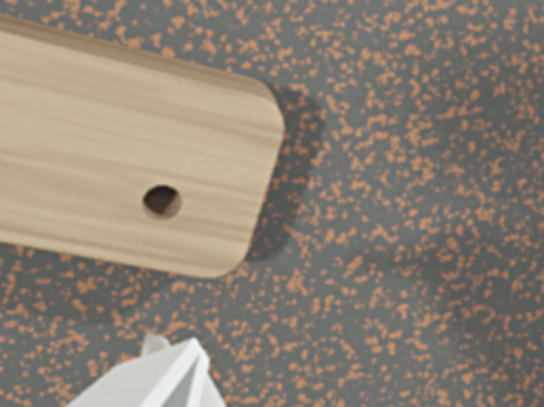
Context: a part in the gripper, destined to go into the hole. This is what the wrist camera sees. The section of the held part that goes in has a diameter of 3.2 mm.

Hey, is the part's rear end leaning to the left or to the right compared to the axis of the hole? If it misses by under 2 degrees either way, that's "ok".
Right

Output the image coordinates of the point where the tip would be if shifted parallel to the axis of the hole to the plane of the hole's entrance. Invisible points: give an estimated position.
(146, 232)

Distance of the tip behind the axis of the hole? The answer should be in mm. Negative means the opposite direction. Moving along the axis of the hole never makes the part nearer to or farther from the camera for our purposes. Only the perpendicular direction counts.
5

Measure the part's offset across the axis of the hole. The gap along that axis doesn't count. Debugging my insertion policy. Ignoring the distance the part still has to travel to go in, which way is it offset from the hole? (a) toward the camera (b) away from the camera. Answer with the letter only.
b

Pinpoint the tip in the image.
(148, 334)

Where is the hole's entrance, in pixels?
(162, 202)

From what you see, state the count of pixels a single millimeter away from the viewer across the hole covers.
6.2
